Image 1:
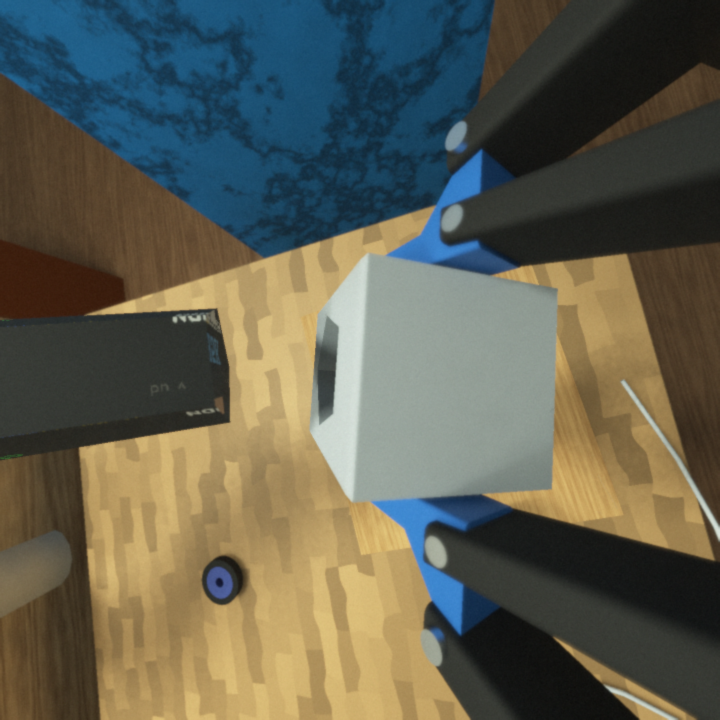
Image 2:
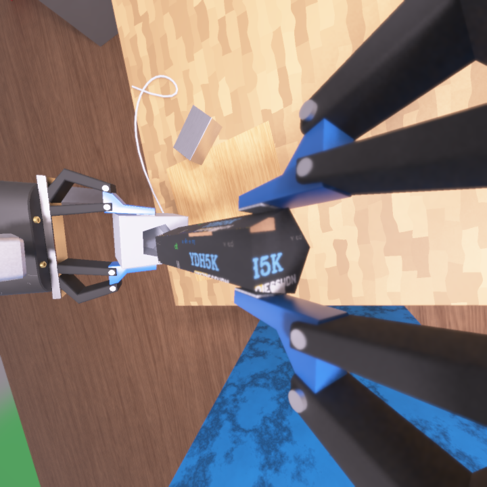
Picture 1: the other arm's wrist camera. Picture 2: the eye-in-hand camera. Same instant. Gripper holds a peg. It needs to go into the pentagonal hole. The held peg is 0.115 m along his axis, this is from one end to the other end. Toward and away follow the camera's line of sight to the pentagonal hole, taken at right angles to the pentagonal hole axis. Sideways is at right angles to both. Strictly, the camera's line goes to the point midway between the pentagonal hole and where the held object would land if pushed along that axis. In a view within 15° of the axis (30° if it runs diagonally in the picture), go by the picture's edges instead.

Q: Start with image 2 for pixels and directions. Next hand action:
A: Swing the peg's back end 8° down in the image and 7° farther from the camera, pivoting on its tip. Twist it 2° clockwise, as seen from its back end. Shift the peg 2 mm down in the image and 3 mm closer to the camera. Then guide it straight in.
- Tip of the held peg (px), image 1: (220, 363)
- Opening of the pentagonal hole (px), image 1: (326, 369)
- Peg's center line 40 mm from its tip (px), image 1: (24, 384)
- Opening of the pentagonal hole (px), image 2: (159, 241)
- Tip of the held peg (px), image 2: (174, 247)
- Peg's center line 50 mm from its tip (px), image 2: (201, 248)
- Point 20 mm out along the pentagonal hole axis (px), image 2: (166, 246)
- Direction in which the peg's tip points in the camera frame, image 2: [-0.61, 0.00, 0.79]
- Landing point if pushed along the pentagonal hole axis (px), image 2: (163, 241)
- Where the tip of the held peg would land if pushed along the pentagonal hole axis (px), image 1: (323, 370)
